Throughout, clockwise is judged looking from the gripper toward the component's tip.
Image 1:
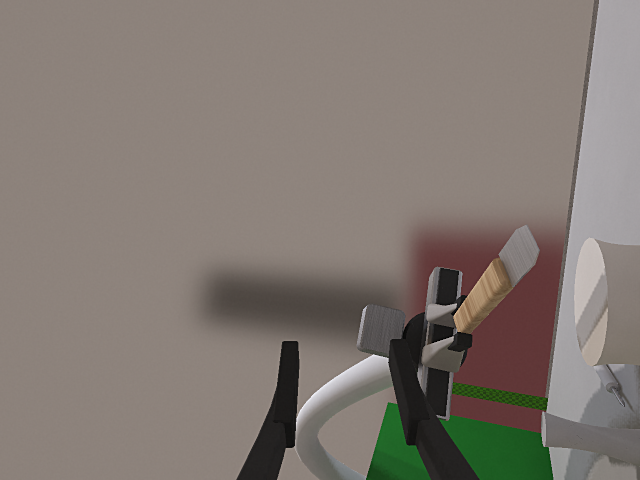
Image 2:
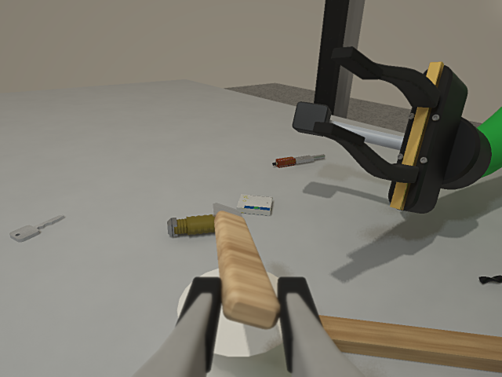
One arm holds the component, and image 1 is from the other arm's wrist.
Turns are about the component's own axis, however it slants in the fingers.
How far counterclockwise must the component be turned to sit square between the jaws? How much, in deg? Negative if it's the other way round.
21
